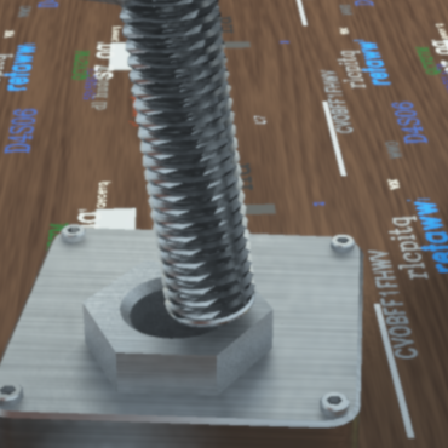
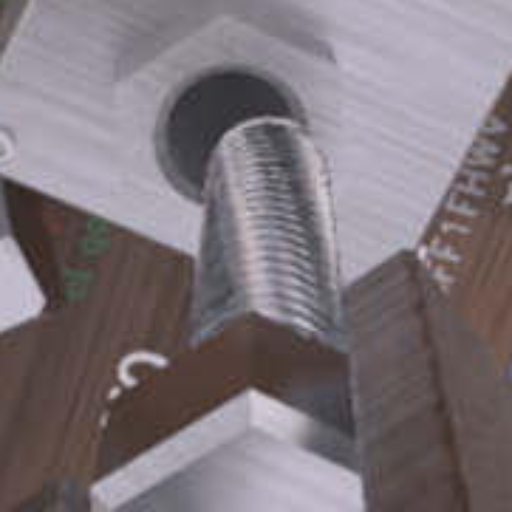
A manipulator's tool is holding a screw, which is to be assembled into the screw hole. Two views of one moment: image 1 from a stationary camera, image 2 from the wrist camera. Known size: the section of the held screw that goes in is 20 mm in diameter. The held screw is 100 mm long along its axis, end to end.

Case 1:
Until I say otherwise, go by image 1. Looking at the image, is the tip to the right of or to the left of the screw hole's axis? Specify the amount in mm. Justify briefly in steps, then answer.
Tip at (211, 303), screw hole at (178, 305)
Gap along the axis ≈ 2.2 mm
Pushed straight in, it lands at (211, 311)
Its miss has a component of 33.5 px right
Scale that way ≈ 4.6 px/mm
Offset = 33.5 / 4.6 = 7.3 mm
=> Right, 7.3 mm
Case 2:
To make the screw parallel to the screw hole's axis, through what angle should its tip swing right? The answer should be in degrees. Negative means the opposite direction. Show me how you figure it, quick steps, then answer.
Tip at (211, 303)
50 mm back along its center line: (182, 97)
If it were straight, that would be at (209, 96)
The difference has a component of 27.5 px left
At about 5.0 px/mm, that's 27.5 / 5.0 = 5.5 mm
Its rear end leans asin(5.5 / 50) = 6° that way, so its tip points right
=> -6
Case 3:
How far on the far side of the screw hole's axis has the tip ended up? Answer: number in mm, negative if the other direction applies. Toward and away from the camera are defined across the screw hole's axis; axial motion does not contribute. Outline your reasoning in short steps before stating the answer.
Image 1: tip at (211, 303), screw hole at (178, 305)
Image 2: tip at (269, 173), screw hole at (231, 138)
Let g be the gap along the axis, d the offset away from image 1's camera, and s the offset to the right in image 1
s ≈ 7.3 mm
In image 1 it looks 0.2 mm out along the axis: 0.83 g + 0.55 d - 0.01 s = 0.2
In image 2 it looks 6.4 mm out along the axis: 0.39 g - 0.81 d + 0.43 s = 6.4
Solving: g = 2.3 mm, d = -2.9 mm
=> -2.9
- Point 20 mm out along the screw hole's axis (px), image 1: (176, 227)
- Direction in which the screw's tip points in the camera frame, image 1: [0.05, 0.90, 0.44]
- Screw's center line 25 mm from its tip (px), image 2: (269, 239)
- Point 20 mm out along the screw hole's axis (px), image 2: (241, 191)
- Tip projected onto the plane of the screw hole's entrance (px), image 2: (268, 167)
